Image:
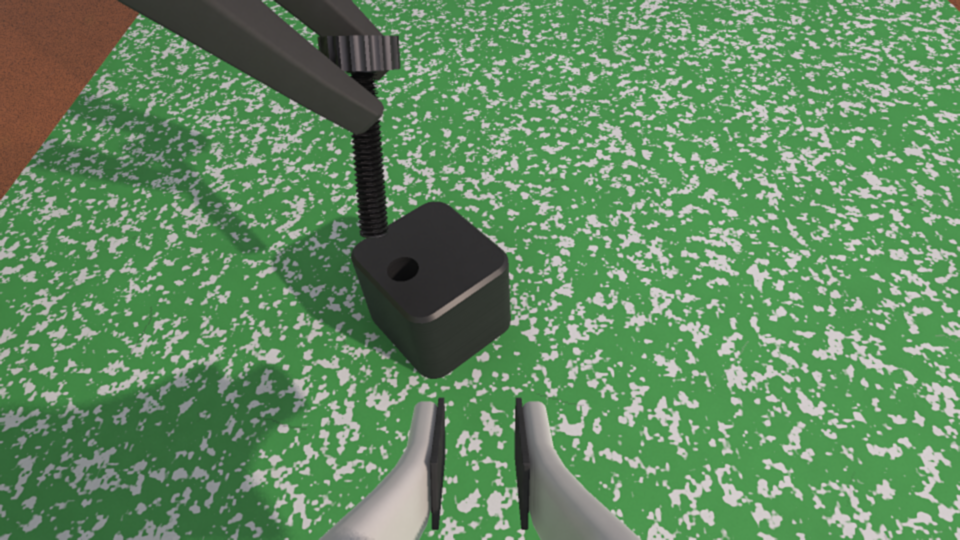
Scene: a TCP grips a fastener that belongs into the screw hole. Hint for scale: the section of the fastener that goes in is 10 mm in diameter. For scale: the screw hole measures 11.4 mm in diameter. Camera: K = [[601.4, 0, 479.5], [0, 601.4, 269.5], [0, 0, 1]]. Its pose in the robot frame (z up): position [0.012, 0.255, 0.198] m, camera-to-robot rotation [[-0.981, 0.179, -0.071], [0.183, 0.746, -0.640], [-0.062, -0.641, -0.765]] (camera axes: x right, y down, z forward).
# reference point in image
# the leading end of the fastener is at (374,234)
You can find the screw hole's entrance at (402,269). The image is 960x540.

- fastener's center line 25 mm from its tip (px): (368,160)
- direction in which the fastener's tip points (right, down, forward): [0.01, 0.94, 0.35]
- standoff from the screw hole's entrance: 0.0156 m
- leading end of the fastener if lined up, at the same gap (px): (395,239)
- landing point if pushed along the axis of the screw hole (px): (382,264)
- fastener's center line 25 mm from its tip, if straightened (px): (358,177)

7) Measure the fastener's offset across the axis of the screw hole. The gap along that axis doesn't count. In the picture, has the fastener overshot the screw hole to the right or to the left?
It has overshot to the left.

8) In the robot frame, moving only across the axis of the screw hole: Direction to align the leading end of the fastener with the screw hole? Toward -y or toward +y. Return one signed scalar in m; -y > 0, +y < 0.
-0.0039

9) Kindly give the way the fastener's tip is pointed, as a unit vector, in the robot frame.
[0.13, 0.47, -0.87]

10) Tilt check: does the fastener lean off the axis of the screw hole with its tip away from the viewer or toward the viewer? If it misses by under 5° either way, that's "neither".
toward

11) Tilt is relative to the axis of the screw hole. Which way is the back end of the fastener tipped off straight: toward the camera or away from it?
The back end is tipped away from the camera.

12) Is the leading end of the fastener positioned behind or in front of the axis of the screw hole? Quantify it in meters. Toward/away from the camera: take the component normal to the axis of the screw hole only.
0.0046 m behind

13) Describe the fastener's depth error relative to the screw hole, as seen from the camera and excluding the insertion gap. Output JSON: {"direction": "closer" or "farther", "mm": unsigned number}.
{"direction": "farther", "mm": 4.6}

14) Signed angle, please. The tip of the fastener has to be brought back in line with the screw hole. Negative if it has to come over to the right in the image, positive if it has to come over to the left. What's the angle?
-10.2°

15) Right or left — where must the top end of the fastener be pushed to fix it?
It must be pushed to the left.

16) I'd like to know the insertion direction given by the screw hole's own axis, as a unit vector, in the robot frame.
[0.00, 0.00, -1.00]
